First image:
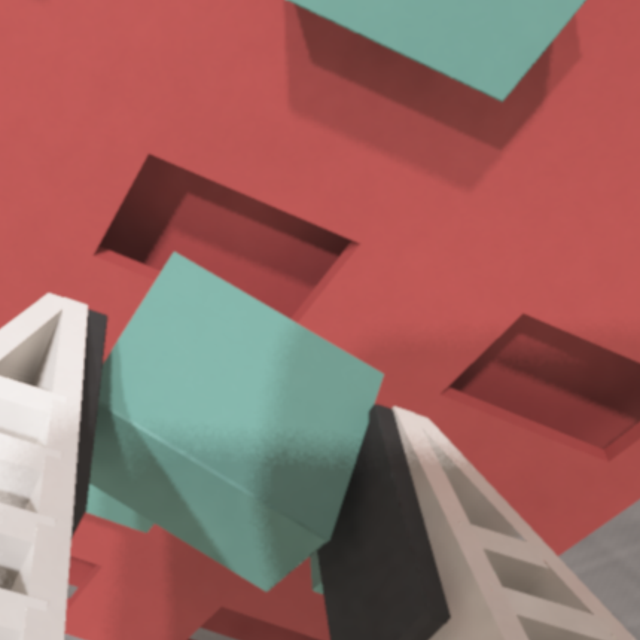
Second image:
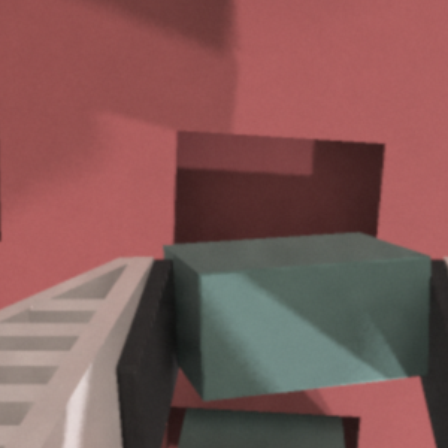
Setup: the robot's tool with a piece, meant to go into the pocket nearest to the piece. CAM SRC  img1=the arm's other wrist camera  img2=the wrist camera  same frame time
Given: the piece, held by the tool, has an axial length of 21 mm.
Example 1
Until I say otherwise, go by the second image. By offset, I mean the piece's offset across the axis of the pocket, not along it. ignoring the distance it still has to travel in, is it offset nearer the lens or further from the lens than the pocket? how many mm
further from the lens, 5.9 mm

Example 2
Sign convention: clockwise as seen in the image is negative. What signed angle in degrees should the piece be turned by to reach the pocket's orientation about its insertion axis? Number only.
-3.7

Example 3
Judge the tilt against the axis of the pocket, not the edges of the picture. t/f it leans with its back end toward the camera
true

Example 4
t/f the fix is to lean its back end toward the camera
false

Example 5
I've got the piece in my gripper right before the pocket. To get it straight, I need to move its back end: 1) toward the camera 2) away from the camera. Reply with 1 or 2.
2

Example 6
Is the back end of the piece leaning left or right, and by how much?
Right, 16.2°

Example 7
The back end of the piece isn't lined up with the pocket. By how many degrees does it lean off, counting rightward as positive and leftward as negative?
+16.2°

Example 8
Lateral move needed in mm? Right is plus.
0.7 mm

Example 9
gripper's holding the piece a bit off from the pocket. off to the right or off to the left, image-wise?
to the left

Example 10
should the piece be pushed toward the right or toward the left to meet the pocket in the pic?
toward the right
